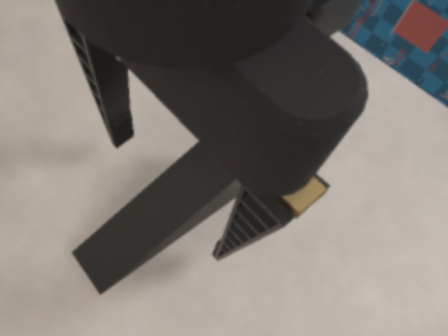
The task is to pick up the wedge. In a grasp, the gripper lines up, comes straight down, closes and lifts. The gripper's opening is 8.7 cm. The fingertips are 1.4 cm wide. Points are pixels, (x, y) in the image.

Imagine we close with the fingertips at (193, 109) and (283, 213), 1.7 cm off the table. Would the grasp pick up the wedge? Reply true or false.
true
